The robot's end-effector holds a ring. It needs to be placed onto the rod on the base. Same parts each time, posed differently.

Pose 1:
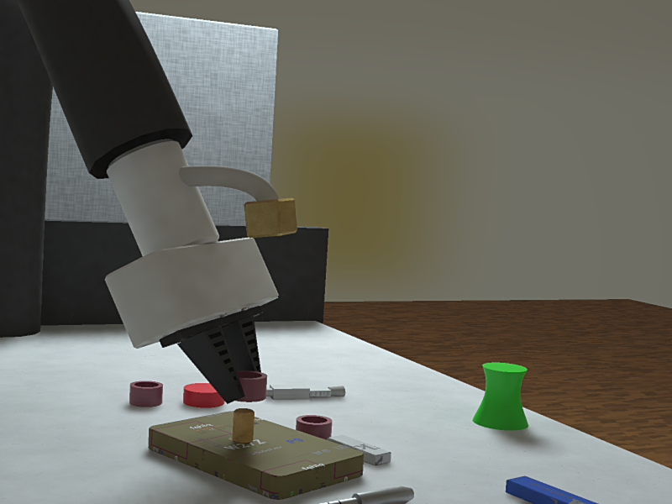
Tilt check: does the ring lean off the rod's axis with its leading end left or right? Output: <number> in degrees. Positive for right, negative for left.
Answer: 0
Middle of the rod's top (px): (244, 410)

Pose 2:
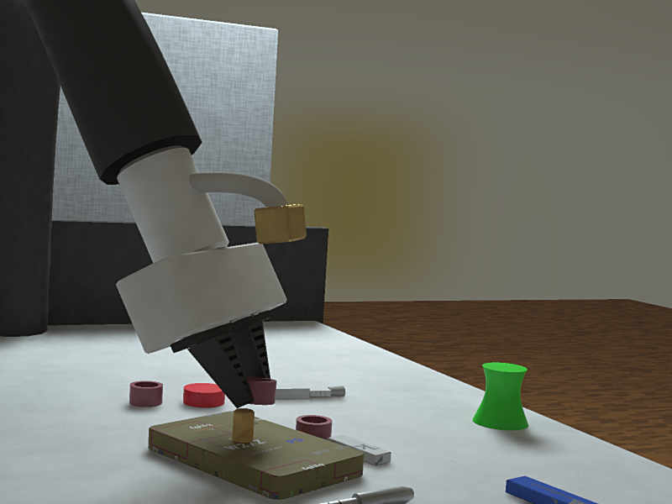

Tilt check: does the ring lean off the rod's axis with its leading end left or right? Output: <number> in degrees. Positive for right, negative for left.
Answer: -2
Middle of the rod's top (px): (244, 410)

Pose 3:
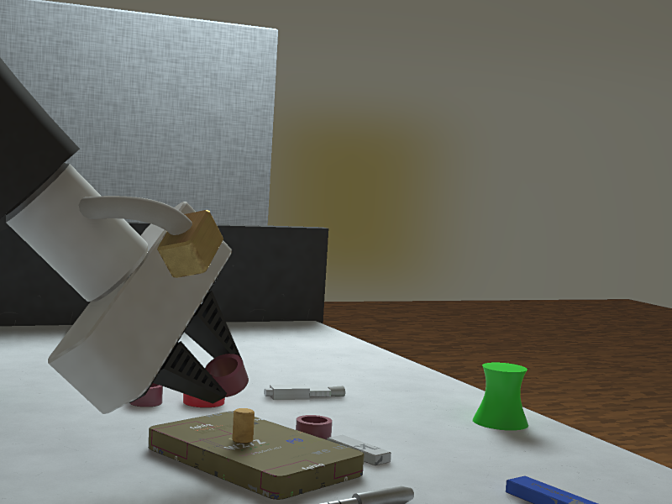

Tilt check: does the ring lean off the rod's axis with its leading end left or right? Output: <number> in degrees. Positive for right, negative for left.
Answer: 17
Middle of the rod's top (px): (244, 410)

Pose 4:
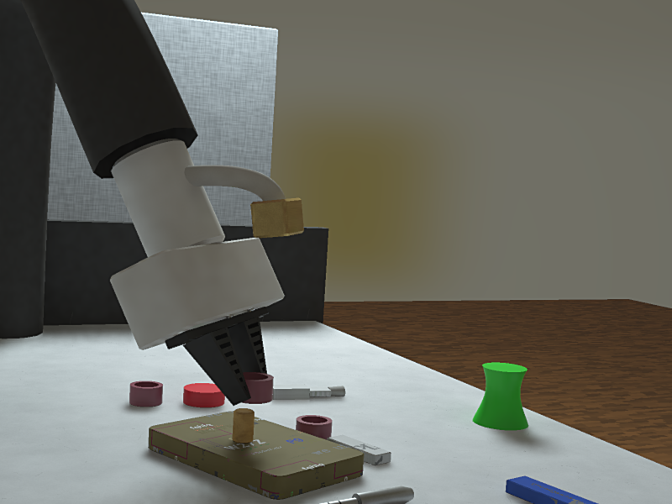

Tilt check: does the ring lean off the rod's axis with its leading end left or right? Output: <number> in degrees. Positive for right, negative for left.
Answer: 0
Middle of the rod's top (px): (244, 410)

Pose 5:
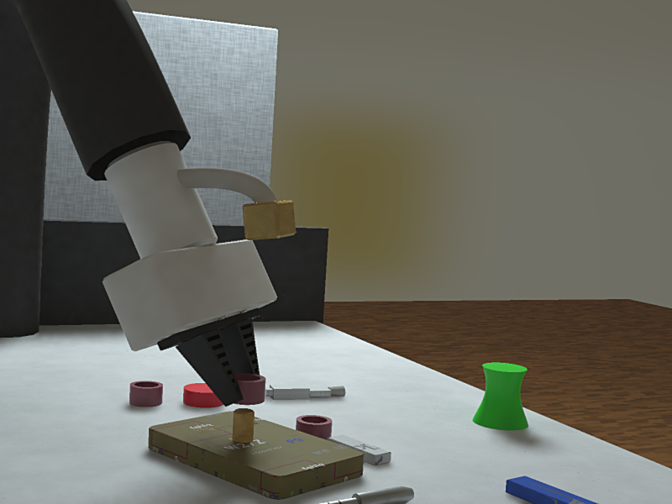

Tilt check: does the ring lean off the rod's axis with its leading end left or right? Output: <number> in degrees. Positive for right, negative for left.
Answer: 0
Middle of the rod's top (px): (244, 410)

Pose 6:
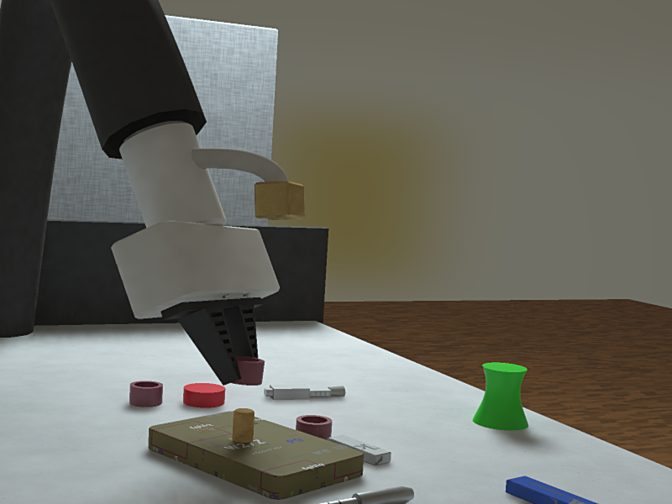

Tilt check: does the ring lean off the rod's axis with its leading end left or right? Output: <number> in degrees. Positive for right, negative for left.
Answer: -4
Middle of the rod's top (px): (244, 410)

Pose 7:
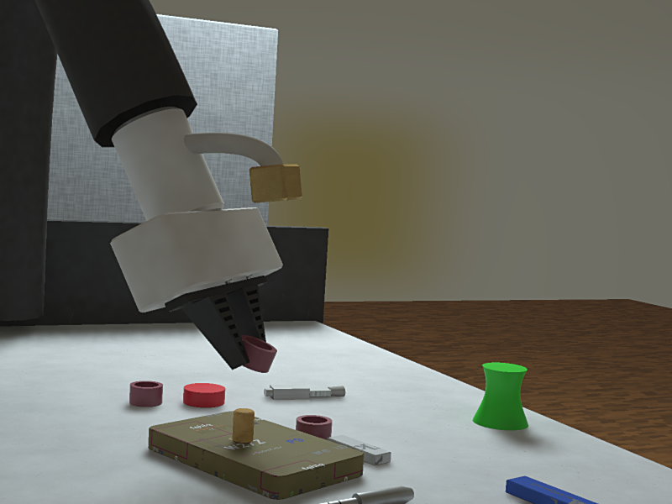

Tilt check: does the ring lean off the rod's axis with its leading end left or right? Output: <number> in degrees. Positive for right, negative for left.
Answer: -20
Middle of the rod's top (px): (244, 410)
